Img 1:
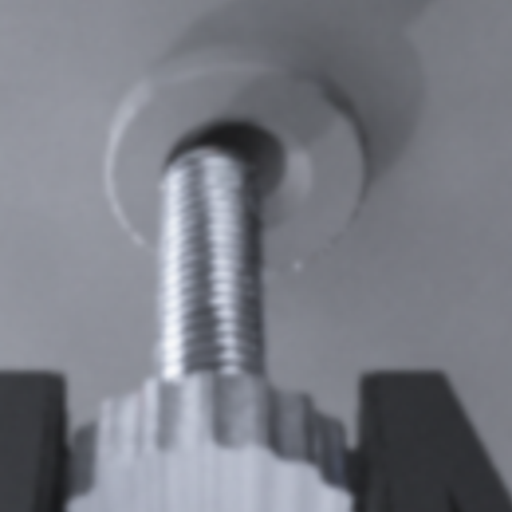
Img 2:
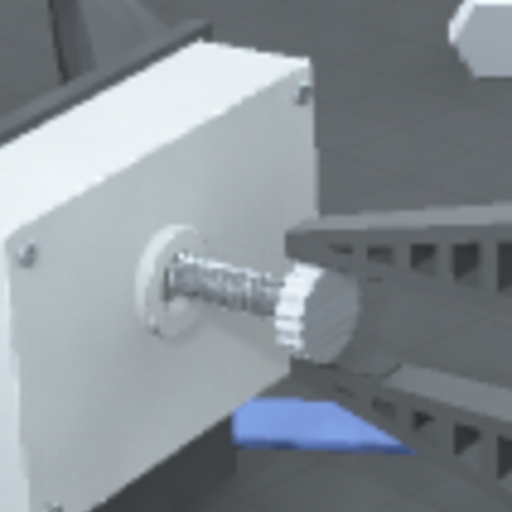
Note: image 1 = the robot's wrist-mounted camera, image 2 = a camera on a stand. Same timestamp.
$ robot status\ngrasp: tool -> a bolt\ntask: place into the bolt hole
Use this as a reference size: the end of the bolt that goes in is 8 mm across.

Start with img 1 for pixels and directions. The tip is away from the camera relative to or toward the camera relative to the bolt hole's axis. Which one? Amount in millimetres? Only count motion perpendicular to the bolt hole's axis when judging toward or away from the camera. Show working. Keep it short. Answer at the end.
Img 1: tip at [212, 184], bolt hole at [237, 177]
Img 2: tip at [180, 274], bolt hole at [179, 282]
Let g be the gap along the axis, d the offset away from img 1's camera, and s the offset to the right in img 1
s ≈ -2.0 mm
In img 1 it looks 0.6 mm out along the axis: 0.6 g + 0.8 d + 0.01 s = 0.6
In img 2 it looks -0.3 mm out along the axis: 0.84 g - 0.48 d + 0.26 s = -0.3
Solving: g = 0.5 mm, d = 0.4 mm
Final answer: away, 0.4 mm
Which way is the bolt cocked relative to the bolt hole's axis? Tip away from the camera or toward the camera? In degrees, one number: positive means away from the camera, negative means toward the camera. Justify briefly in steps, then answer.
Tip at [212, 184]
30 mm back along its center line: [212, 490]
If it were straight, that would be at [209, 475]
The difference has a component of 15.3 px away from the camera
At about 11.55 px/mm, that's 15.3 / 11.55 = 1.3 mm
Its tail end leans asin(1.3 / 30) = 2° that way, so its tip points toward the camera
Final answer: -2
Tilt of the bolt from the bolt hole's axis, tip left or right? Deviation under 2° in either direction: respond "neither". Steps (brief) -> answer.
Tip at [212, 184]
30 mm back along its center line: [212, 490]
If it were straight, that would be at [209, 475]
The difference has a component of 2.2 px right
At about 15.78 px/mm, that's 2.2 / 15.78 = 0.1 mm
Its tail end leans asin(0.1 / 30) = 0° that way
Final answer: neither
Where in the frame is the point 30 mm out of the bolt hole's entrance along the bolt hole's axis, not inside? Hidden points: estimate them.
[241, 464]
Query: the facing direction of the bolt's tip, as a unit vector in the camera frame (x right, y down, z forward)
[0.00, -0.48, 0.88]
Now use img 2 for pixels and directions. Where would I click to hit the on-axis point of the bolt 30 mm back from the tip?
[309, 307]
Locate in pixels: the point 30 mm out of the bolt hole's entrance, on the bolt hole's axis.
[312, 313]
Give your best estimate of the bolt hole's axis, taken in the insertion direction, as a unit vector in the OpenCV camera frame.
[-0.82, -0.27, 0.51]
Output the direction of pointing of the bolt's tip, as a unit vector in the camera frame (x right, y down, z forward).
[-0.79, -0.30, 0.54]
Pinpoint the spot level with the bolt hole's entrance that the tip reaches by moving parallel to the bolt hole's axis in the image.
[178, 273]
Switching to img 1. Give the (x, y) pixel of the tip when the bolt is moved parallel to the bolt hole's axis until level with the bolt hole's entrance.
[212, 180]
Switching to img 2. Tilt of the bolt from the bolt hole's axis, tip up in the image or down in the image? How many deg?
up, 1°
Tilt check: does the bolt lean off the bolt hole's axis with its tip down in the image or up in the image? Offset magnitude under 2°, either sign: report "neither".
neither
